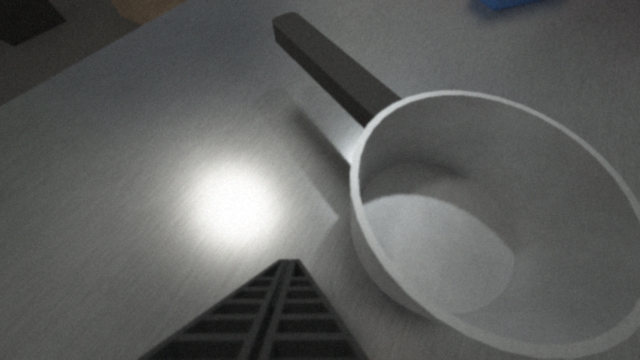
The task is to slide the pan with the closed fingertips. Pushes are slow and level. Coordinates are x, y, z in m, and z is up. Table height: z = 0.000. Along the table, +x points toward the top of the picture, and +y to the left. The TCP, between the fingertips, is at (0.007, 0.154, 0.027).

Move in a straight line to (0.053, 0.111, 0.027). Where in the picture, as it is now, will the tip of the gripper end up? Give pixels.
(366, 185)

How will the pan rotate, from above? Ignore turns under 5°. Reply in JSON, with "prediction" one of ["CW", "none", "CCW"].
{"prediction": "CW"}
